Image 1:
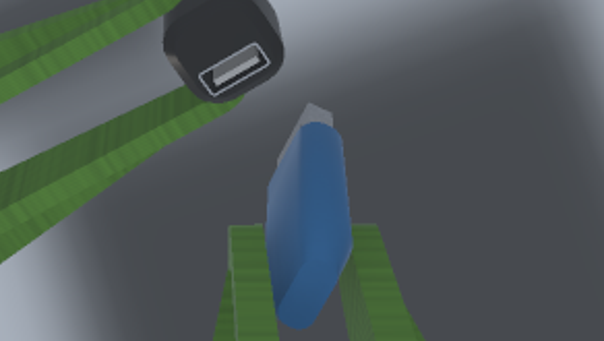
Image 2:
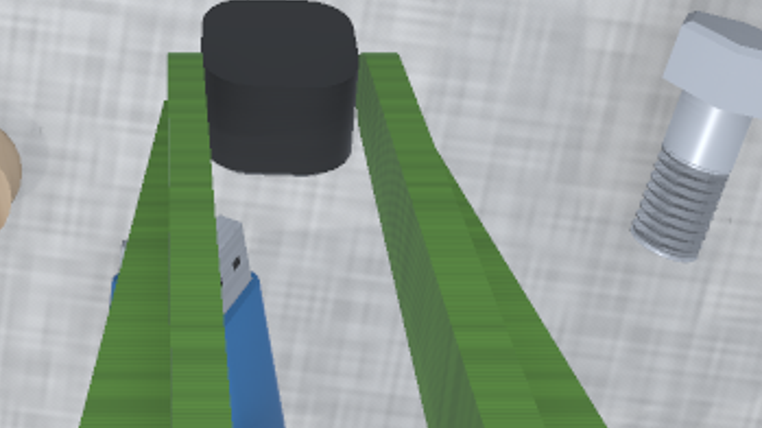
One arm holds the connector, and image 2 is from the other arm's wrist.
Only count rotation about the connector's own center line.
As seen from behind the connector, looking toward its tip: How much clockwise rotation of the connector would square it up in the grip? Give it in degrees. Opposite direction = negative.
-25

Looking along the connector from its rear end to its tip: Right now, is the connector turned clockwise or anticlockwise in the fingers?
clockwise

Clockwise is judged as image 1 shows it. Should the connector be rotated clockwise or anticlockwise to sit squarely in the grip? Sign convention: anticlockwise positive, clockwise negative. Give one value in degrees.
+25

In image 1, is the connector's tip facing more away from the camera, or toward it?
away
